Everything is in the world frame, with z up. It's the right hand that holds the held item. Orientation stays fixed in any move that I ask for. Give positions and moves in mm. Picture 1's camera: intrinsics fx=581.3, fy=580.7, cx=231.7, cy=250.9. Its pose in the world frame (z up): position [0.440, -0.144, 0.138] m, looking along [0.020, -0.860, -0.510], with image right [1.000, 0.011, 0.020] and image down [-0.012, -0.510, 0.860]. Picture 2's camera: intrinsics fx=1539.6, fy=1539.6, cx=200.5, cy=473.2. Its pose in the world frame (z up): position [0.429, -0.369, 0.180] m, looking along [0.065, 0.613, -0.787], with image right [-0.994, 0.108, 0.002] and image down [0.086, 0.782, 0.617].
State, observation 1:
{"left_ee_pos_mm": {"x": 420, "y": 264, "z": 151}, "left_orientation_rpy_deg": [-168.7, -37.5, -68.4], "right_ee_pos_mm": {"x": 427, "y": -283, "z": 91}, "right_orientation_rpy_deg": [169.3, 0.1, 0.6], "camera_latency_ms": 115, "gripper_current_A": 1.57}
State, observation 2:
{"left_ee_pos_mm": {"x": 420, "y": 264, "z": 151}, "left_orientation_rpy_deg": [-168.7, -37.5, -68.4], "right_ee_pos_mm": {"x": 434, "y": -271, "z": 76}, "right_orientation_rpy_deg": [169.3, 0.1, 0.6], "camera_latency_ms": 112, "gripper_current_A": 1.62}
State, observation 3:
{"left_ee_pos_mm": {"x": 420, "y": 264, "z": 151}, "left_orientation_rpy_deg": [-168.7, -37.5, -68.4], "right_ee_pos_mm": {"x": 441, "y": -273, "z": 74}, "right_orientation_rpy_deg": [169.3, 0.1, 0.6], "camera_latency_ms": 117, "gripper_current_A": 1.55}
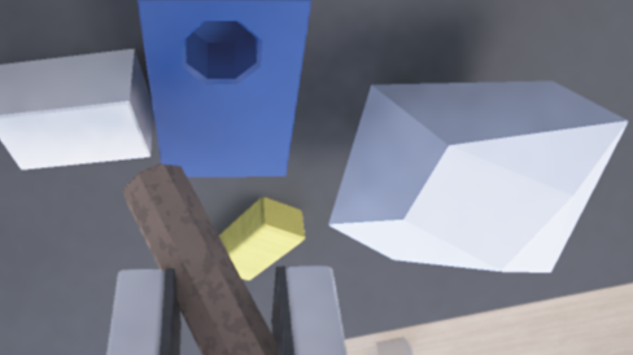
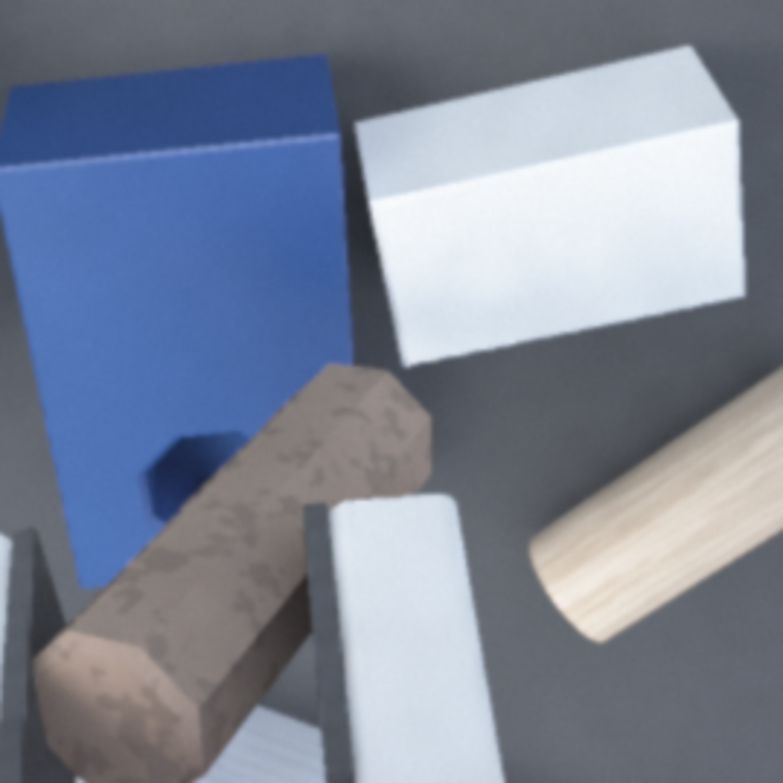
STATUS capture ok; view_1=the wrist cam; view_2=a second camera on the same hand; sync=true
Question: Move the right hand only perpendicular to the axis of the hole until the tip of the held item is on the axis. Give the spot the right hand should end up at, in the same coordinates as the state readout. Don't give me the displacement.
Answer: {"x": 460, "y": -249, "z": 74}
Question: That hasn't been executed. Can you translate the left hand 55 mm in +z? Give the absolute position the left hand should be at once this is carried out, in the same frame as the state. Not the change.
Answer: {"x": 420, "y": 264, "z": 206}
